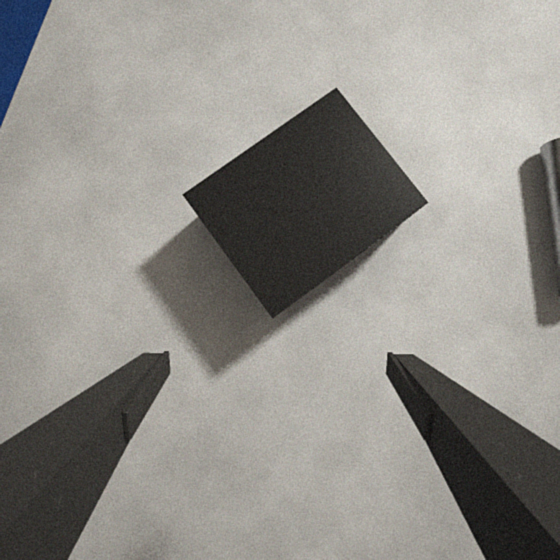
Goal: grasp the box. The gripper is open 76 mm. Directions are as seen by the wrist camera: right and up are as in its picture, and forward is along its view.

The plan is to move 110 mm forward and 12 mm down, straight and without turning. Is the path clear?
Yes
